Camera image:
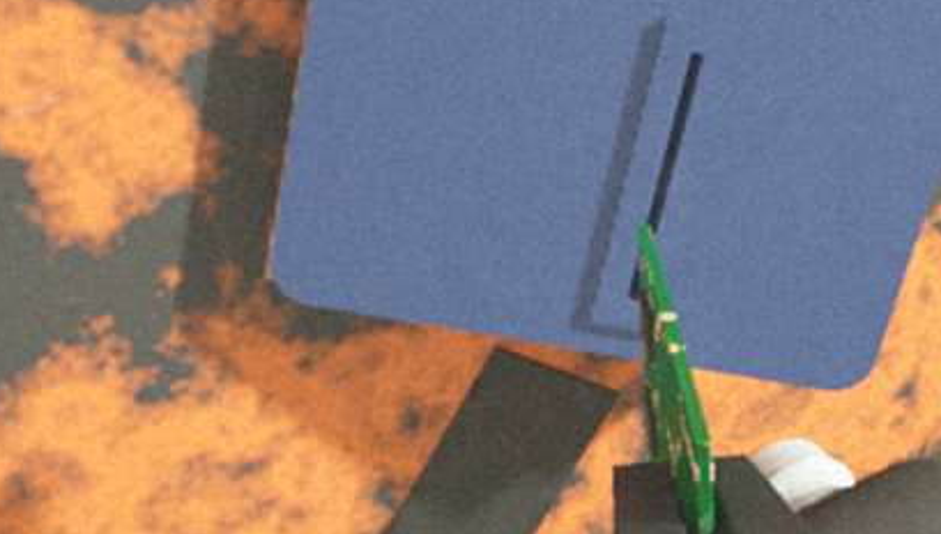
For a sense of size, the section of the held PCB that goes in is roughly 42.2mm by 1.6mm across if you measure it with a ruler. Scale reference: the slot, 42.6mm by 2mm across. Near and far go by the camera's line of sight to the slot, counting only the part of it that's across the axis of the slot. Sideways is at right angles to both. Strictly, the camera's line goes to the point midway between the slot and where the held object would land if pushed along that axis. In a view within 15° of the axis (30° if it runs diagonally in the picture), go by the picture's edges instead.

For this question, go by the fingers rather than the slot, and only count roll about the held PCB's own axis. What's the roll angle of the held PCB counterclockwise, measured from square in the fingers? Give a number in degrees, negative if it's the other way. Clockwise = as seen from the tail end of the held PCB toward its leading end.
0

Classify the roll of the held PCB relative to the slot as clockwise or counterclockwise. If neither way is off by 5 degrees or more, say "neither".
Counterclockwise

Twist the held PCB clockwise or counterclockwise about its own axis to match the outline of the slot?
Clockwise

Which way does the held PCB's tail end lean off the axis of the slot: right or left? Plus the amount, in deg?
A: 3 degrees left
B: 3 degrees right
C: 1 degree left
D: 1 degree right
A

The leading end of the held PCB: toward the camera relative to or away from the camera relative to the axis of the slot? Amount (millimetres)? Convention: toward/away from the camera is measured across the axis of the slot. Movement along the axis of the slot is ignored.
Away, 13 mm

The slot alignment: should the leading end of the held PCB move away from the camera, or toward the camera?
Toward
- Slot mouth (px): (663, 181)
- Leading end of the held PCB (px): (647, 360)
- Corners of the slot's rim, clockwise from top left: (691, 52), (703, 55), (637, 302), (626, 300)
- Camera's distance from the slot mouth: 20.3 cm
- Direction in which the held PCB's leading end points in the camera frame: [-0.07, -0.38, 0.92]
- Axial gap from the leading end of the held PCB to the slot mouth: 29 mm
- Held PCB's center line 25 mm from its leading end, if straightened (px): (677, 448)
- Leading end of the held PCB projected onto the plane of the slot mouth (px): (621, 281)
